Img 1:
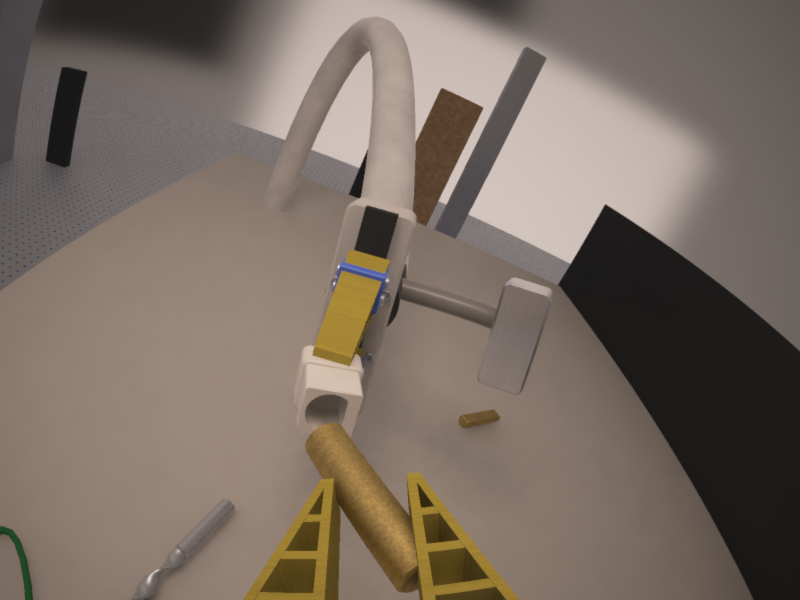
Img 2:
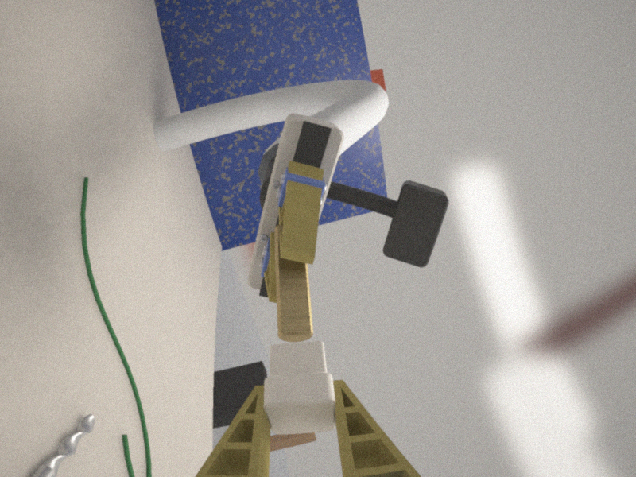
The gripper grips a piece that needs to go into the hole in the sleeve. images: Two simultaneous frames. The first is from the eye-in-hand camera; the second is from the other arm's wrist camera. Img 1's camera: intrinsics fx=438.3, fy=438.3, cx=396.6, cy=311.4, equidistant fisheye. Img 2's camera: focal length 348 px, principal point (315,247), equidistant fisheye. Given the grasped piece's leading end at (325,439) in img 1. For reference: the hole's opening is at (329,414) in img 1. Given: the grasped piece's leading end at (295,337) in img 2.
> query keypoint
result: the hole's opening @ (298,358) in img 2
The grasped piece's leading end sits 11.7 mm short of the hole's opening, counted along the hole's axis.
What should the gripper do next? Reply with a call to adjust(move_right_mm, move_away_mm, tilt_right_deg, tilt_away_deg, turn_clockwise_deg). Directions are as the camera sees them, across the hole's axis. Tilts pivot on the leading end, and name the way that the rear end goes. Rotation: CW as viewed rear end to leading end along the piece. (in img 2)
adjust(0.8, -1.5, 2, 23, 8)
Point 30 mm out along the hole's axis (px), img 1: (334,480)
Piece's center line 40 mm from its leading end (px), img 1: (396,540)
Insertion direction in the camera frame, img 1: [-0.17, -0.39, 0.91]
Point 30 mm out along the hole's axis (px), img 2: (296,302)
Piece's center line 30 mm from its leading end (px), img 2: (291,270)
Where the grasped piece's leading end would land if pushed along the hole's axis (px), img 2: (296,361)
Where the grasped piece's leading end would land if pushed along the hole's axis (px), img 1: (324,416)
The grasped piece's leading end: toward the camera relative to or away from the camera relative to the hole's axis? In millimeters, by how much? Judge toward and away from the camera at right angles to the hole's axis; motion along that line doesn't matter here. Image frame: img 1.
0 mm
